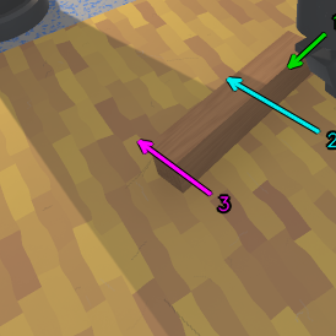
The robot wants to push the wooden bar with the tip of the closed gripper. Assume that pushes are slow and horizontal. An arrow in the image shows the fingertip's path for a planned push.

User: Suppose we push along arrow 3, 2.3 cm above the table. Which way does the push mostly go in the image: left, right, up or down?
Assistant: left

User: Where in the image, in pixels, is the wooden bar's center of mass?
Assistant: (240, 104)

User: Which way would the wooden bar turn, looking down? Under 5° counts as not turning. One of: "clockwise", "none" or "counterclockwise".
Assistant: clockwise
